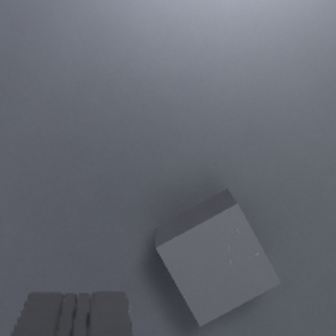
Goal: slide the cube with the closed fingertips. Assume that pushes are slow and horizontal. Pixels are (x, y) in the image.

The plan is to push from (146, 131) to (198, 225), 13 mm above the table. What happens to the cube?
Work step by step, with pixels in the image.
In the image, it goes mostly down.
The center of mass is at (214, 254).
The push's line passes through the center of mass.
Pushing down, through the center of mass, slides it with almost no turn.
Answer: It slides along with almost no turn.
